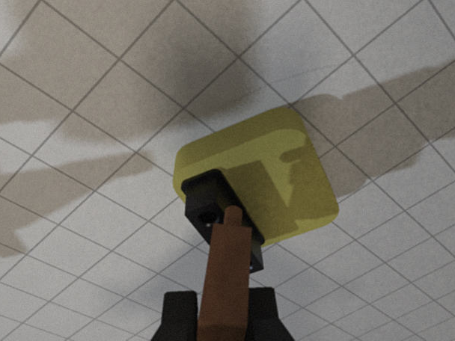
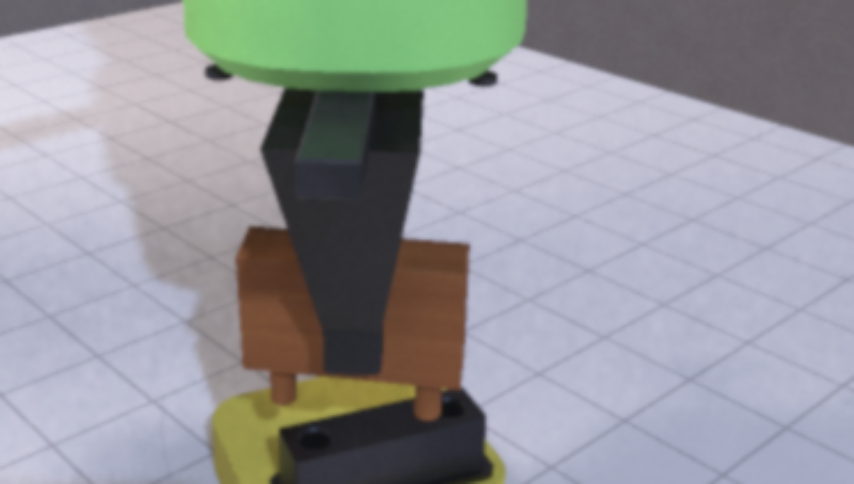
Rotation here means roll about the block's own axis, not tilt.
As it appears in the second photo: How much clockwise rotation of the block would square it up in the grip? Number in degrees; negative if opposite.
-5
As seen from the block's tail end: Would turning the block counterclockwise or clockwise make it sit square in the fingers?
Counterclockwise
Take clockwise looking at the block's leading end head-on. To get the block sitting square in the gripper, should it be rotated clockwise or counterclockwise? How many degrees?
Clockwise, 5°
